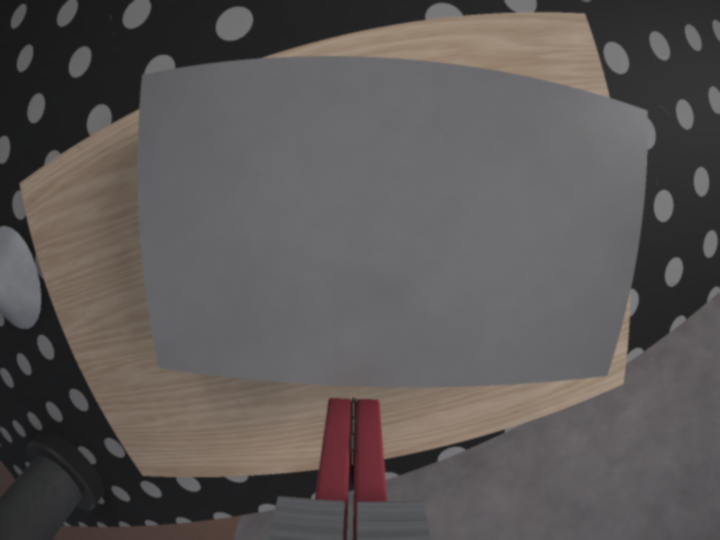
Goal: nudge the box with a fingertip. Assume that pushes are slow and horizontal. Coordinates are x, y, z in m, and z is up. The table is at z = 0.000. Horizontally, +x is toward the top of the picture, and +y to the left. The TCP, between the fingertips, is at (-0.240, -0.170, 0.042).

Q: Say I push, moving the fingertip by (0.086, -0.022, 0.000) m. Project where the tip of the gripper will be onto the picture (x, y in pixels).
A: (409, 228)

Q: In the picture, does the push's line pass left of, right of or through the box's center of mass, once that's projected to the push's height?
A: Through it

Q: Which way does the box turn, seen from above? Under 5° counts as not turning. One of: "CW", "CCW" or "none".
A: none

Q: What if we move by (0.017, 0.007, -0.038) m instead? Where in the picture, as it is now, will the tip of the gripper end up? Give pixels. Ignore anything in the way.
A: (340, 346)

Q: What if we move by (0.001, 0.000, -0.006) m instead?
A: (353, 405)

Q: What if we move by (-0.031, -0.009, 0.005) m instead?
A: (372, 468)
